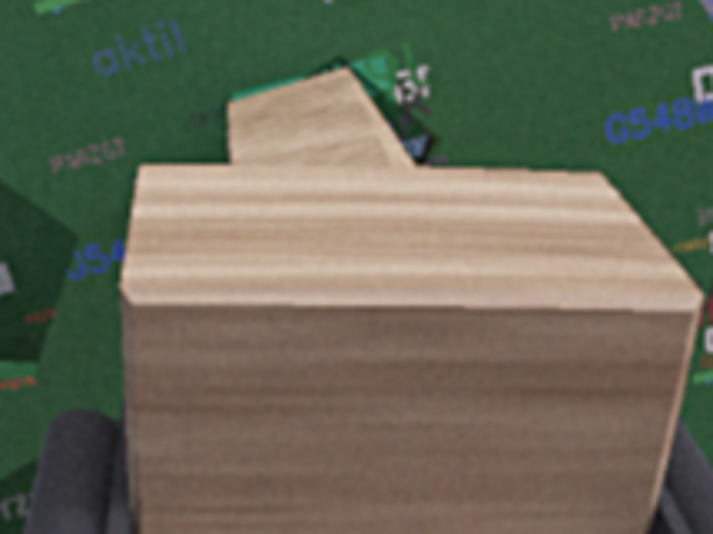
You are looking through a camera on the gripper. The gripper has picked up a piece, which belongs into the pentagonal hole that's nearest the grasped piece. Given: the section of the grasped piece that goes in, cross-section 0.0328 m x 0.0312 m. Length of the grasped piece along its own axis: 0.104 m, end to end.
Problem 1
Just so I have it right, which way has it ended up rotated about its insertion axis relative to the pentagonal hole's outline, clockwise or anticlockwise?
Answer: Clockwise
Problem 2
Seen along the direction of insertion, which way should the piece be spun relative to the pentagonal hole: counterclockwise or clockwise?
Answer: It should be spun counterclockwise.
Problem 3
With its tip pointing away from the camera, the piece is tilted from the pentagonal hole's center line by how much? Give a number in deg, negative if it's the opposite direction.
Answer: -2
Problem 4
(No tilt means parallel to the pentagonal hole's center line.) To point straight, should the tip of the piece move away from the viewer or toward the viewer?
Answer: away
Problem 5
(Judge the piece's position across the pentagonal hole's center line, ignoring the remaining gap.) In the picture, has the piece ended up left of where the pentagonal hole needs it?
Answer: Yes
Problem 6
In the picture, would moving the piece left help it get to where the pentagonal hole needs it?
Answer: No
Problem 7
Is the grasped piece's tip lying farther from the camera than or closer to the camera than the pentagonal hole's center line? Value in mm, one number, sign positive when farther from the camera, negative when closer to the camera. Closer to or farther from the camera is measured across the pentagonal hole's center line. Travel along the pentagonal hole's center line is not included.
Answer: -2.5
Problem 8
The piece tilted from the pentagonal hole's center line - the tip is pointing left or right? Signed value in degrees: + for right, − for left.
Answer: -1
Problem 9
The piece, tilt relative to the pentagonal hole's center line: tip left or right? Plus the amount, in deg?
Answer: left, 1 degree
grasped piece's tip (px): (311, 162)
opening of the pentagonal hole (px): (331, 167)
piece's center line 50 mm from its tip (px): (342, 286)
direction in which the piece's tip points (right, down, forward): [0.00, -0.52, 0.85]
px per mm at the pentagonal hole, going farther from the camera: 5.6
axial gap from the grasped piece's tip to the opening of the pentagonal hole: 2.7 mm
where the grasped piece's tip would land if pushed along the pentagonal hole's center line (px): (310, 157)
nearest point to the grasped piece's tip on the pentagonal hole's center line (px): (333, 172)
